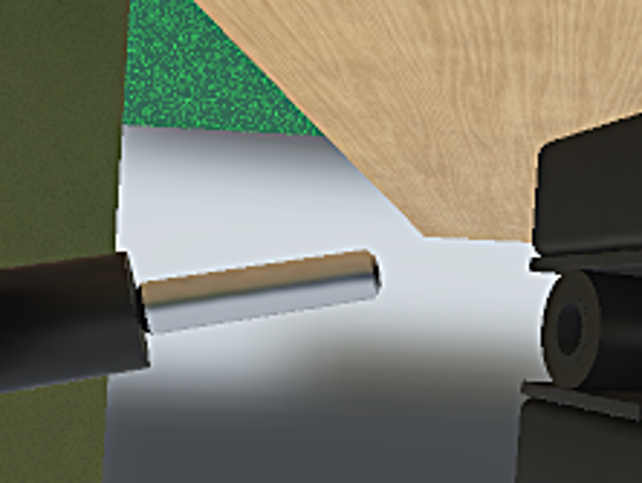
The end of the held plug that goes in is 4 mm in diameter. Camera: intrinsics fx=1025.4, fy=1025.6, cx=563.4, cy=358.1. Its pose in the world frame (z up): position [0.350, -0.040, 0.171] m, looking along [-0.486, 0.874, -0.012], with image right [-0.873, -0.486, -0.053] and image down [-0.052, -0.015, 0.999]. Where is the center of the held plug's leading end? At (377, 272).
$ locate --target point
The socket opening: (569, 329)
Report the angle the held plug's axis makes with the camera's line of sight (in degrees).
81.0°

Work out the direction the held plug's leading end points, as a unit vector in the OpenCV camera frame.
[0.93, -0.18, 0.31]

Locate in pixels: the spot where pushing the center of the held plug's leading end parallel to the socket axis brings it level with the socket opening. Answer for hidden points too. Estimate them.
(571, 290)

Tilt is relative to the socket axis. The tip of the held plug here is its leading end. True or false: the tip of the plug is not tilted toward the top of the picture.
False

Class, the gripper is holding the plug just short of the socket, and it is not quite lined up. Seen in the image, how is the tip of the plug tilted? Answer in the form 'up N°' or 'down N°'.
up 13.9°

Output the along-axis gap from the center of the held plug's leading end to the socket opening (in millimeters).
18 mm

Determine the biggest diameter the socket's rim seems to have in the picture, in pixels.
52 px

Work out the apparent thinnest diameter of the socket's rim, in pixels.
26 px

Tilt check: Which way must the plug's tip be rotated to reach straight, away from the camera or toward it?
The tip must be rotated 9.4° away from the camera.

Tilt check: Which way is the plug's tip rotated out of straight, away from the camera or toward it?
The tip is rotated 9.4° toward the camera.

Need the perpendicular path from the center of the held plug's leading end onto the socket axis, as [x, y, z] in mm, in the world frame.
[0.0, 0.1, 3.4]

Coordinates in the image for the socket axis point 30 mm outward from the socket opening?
(217, 304)

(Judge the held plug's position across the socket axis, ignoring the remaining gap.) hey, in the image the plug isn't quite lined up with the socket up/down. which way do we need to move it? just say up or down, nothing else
down

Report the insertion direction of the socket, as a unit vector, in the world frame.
[-1.00, 0.00, 0.00]

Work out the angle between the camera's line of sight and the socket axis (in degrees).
60.8°
